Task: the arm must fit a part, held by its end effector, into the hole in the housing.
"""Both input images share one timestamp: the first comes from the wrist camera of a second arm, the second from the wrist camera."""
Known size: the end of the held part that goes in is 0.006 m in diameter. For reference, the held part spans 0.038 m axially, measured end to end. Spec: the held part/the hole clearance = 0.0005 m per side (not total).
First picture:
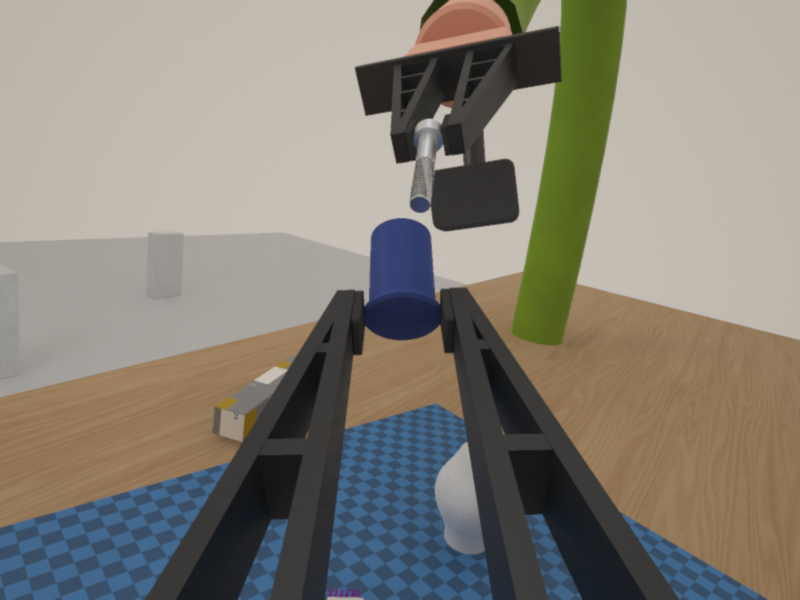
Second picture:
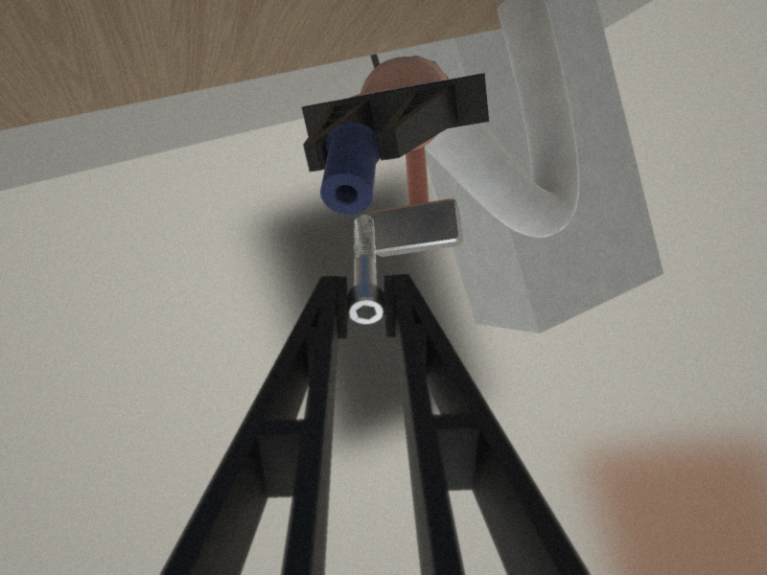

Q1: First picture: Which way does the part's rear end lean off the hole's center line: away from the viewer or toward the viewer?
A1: Away
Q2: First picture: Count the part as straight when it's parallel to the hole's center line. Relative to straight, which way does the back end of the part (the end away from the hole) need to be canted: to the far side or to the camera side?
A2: Camera side
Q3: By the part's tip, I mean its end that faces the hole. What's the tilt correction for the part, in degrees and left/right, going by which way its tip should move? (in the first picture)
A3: 7° right
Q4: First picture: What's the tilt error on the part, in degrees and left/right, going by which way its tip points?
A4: 7° left
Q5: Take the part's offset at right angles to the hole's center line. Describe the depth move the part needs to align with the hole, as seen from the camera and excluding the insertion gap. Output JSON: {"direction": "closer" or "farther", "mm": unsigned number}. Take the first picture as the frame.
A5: {"direction": "farther", "mm": 3.8}
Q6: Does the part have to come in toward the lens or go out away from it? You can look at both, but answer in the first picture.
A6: out
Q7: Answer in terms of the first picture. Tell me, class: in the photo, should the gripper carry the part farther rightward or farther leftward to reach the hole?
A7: It should carry it farther leftward.
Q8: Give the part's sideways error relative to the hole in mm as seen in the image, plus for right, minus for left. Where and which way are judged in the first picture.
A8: +5.4 mm
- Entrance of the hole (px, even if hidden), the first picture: (400, 240)
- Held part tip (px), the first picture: (419, 204)
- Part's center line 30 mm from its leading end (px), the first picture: (427, 145)
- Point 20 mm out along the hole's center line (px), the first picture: (399, 189)
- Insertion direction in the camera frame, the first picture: [0.01, 0.79, -0.61]
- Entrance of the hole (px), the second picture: (346, 194)
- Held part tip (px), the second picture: (363, 222)
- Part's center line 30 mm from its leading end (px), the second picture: (365, 290)
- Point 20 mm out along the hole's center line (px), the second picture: (339, 240)
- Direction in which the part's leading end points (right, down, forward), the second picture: [-0.04, -0.68, 0.74]
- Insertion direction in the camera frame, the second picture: [0.05, -0.76, 0.65]
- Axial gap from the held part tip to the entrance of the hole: 9.0 mm
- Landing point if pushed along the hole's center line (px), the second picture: (366, 202)
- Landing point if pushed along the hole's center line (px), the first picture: (421, 228)
